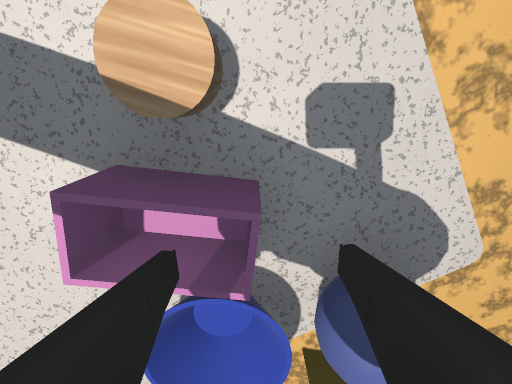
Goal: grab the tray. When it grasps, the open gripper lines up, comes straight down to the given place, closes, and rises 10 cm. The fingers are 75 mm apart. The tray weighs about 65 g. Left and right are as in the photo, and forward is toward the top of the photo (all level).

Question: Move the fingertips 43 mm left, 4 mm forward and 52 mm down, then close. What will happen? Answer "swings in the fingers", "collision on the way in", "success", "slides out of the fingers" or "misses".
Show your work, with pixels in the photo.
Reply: Open fingertips: (134, 212) and (247, 208)
Their height above the table: 10 mm
Way in: a finger hits the tray at (247, 253).
Answer: collision on the way in
